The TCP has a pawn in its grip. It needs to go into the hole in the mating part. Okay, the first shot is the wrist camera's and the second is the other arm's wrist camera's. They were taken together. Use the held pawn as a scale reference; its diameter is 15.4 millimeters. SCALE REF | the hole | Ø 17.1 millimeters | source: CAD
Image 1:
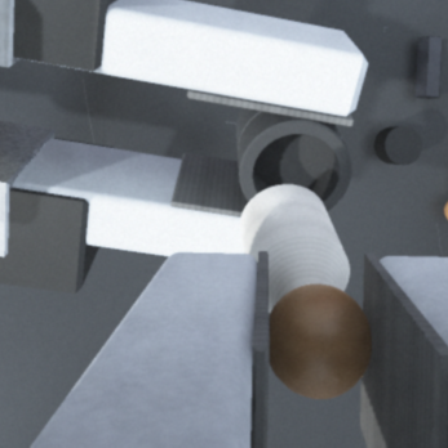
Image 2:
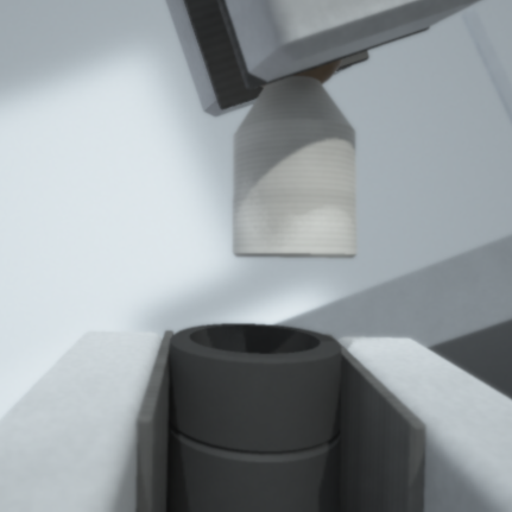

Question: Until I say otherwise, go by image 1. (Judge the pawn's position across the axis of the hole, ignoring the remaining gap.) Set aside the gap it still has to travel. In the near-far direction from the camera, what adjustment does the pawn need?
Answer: Move it nearer the camera.

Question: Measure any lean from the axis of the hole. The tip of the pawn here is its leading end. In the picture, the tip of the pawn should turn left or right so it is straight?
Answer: right

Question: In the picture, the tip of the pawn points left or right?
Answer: left

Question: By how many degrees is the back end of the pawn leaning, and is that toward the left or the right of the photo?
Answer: 3°, toward the right.

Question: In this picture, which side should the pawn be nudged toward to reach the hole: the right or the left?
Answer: It should be nudged toward the right.

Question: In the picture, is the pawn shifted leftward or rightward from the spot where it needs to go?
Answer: It's shifted leftward.
